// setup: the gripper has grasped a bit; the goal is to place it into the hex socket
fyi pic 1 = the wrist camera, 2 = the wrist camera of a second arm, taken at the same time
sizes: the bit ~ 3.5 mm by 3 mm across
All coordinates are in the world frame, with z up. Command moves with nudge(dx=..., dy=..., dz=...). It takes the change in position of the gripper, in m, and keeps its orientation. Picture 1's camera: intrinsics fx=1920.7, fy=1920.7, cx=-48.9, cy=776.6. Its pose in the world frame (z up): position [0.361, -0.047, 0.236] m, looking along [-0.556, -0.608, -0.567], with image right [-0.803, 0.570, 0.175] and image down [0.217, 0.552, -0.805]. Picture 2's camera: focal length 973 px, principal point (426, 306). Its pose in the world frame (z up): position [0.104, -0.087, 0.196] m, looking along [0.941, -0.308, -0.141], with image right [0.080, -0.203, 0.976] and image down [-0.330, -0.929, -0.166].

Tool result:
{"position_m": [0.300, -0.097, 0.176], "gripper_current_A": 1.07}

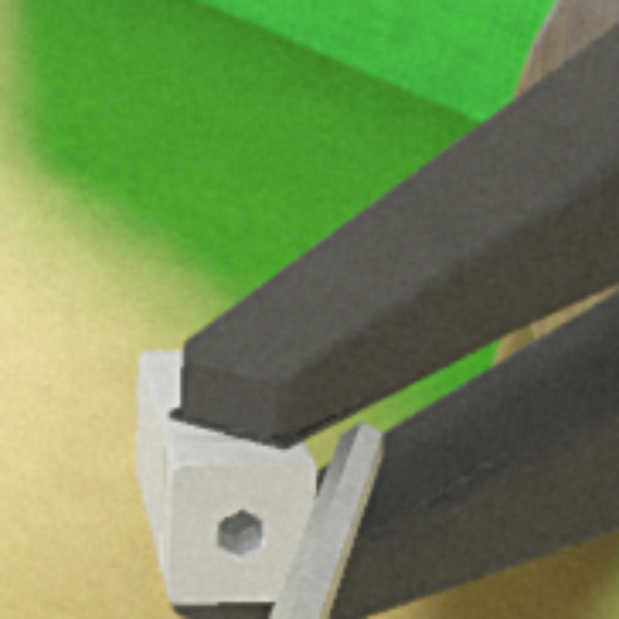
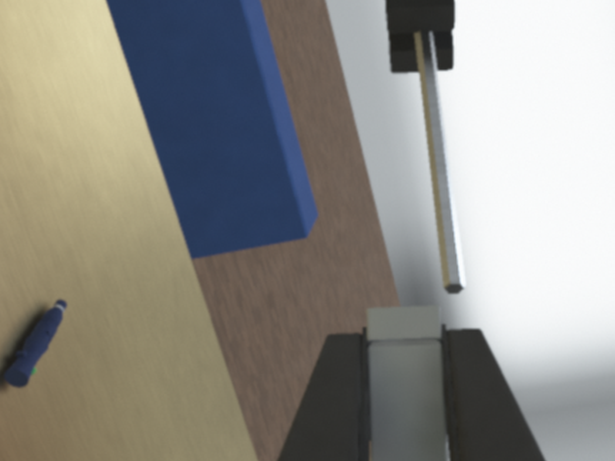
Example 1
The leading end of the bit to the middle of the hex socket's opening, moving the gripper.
nudge(dx=0.005, dy=-0.005, dz=-0.010)
